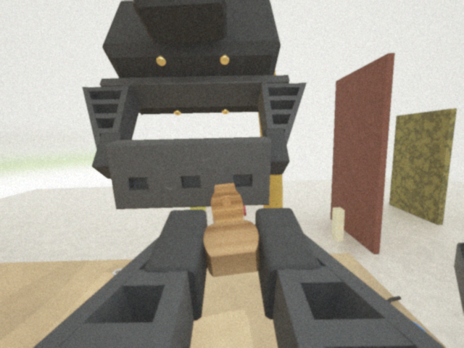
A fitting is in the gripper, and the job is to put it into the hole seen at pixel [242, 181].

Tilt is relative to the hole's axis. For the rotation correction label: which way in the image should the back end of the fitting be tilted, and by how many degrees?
Left, 2°
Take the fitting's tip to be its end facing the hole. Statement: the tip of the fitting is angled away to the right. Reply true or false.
false
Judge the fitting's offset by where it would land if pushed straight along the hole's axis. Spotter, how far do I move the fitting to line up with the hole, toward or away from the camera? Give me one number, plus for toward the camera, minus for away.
+1.0 mm
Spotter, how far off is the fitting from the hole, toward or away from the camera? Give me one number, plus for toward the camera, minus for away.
-1.0 mm
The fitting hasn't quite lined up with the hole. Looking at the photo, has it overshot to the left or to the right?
It has overshot to the left.
